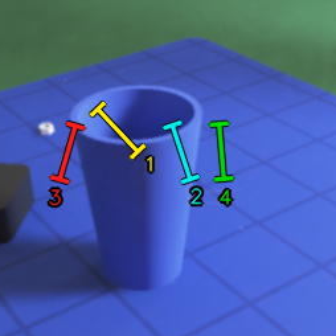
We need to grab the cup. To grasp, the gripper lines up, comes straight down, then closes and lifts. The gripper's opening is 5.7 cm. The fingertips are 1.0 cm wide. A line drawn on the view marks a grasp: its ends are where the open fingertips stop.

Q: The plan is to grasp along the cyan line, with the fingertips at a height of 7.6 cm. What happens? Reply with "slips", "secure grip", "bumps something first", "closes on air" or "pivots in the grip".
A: bumps something first
